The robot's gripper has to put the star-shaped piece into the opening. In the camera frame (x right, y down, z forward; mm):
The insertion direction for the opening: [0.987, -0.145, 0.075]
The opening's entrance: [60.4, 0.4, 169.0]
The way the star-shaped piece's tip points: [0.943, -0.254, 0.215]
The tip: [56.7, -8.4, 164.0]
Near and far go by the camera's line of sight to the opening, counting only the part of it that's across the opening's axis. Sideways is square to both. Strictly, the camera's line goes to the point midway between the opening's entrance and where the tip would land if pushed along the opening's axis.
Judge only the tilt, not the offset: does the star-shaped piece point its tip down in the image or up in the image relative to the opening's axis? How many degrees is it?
7° up
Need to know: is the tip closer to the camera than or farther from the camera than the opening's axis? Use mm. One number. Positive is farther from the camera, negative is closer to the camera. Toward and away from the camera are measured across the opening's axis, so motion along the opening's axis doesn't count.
-5.0
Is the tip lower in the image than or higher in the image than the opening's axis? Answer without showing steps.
higher
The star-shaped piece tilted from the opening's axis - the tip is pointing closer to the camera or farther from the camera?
farther
